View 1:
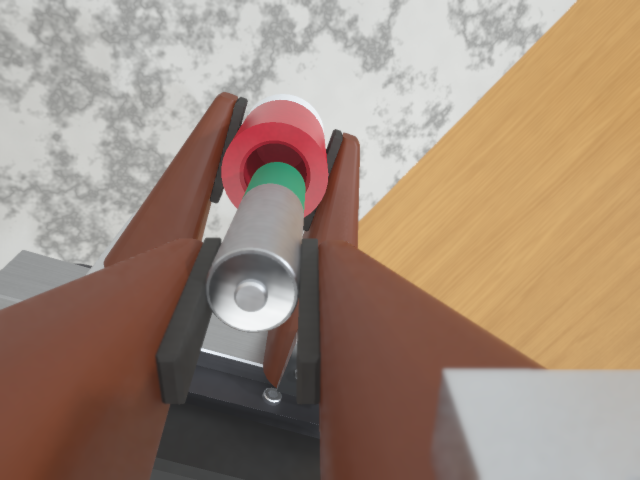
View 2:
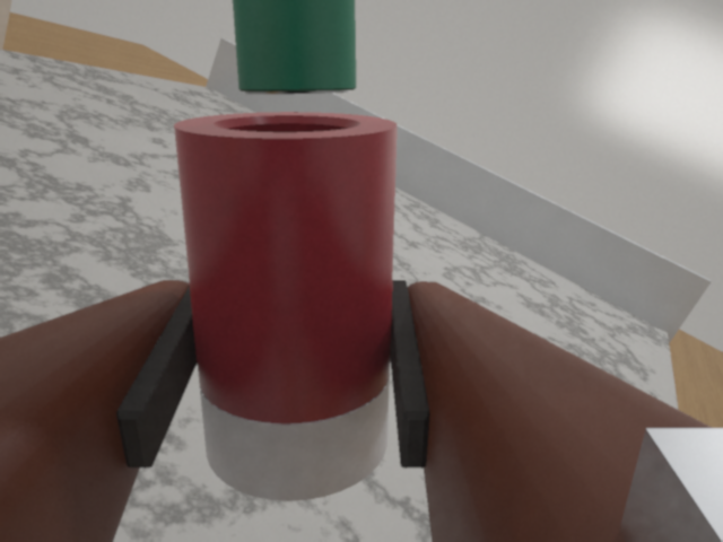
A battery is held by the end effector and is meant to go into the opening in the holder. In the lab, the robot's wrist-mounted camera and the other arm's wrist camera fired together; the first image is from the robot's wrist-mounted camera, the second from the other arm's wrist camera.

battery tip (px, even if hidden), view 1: [277, 188]
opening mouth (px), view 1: [274, 175]
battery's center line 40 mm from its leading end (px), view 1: [255, 277]
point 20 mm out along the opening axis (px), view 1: [266, 212]
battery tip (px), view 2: [298, 92]
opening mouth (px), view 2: [287, 122]
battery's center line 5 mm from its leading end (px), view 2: [295, 33]
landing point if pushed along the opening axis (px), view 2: [299, 124]
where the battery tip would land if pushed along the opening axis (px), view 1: [278, 184]
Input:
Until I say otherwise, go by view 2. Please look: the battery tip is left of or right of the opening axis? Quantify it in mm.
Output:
right, 1.0 mm
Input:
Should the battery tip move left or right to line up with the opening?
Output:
left
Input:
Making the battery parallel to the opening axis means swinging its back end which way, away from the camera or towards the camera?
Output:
towards
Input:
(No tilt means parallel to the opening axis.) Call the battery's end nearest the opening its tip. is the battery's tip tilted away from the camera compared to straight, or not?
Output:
no
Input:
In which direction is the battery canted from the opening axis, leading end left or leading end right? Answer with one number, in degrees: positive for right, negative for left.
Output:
1
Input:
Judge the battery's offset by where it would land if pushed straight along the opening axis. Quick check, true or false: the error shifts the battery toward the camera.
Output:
True
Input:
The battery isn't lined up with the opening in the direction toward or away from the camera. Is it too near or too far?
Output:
Too near
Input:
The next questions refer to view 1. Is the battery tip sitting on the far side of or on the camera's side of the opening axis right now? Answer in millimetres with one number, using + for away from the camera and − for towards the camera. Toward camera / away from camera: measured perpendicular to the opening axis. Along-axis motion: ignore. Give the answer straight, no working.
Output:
1.6
